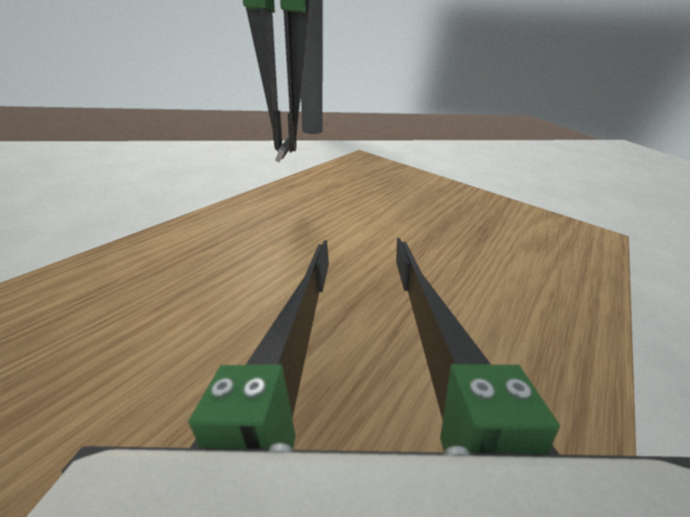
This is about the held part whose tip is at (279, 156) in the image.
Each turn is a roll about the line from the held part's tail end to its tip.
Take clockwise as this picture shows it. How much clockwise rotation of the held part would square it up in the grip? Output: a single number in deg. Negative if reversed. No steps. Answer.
-26
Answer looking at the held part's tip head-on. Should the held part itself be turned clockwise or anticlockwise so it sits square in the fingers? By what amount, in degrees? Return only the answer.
26° anticlockwise
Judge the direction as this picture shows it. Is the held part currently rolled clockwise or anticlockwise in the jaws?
Clockwise
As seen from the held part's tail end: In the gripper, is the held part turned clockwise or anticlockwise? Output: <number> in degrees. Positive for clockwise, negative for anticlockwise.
-26
